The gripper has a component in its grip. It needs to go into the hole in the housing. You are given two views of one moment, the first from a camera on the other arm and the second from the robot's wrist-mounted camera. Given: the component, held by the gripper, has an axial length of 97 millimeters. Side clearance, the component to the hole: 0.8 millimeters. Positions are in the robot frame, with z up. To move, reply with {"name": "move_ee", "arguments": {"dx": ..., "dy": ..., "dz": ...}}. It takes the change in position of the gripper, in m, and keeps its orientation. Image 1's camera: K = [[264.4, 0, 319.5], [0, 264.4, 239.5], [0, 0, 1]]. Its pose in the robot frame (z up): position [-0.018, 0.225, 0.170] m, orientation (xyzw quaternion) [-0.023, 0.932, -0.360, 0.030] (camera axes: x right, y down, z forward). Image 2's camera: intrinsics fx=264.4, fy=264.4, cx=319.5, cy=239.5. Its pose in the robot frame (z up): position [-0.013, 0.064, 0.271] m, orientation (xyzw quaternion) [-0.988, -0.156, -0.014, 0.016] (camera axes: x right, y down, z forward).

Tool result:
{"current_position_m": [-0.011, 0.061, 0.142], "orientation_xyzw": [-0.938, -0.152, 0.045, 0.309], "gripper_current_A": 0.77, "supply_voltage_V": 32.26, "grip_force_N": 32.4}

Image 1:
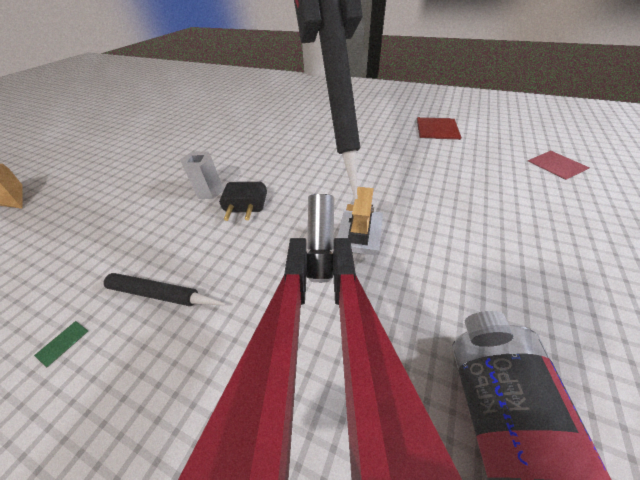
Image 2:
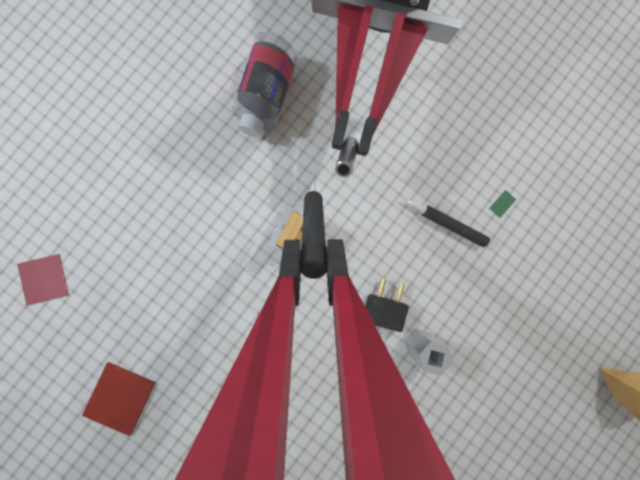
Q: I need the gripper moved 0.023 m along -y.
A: {"name": "move_ee", "arguments": {"dx": 0.000, "dy": -0.023, "dz": 0.000}}
